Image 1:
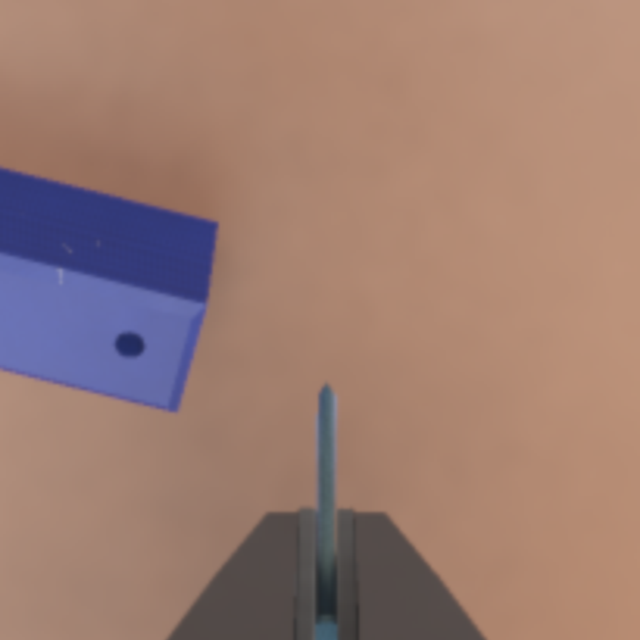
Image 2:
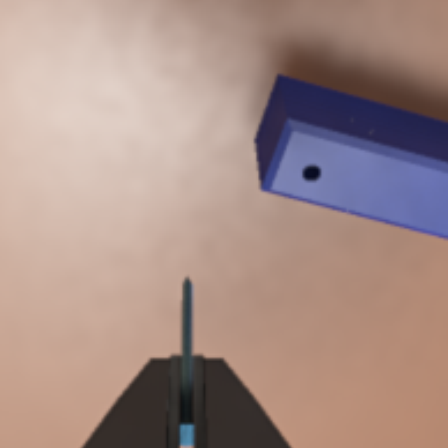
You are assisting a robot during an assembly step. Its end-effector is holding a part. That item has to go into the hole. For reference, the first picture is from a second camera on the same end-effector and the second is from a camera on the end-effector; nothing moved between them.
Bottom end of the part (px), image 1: (326, 382)
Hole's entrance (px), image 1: (129, 345)
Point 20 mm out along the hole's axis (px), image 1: (111, 428)
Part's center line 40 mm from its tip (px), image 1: (326, 626)
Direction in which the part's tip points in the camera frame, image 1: [-0.03, -0.46, 0.89]
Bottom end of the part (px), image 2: (187, 276)
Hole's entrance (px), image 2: (311, 173)
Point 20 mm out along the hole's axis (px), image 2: (323, 222)
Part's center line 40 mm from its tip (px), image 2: (186, 426)
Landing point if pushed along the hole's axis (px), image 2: (189, 210)
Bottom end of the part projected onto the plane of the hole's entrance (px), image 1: (324, 281)
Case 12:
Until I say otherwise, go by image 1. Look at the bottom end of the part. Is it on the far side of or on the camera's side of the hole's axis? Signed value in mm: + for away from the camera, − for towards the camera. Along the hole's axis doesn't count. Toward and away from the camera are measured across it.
-12.4
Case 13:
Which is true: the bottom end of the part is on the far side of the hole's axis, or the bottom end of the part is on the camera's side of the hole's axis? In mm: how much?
Camera's side, 12.4 mm
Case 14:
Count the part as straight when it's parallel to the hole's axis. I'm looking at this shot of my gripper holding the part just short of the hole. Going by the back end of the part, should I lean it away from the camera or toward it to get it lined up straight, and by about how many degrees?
Toward the camera, 2°
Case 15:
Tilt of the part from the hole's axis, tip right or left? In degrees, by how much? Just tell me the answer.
Right, 1°
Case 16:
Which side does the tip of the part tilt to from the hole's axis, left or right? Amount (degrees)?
Right, 1°
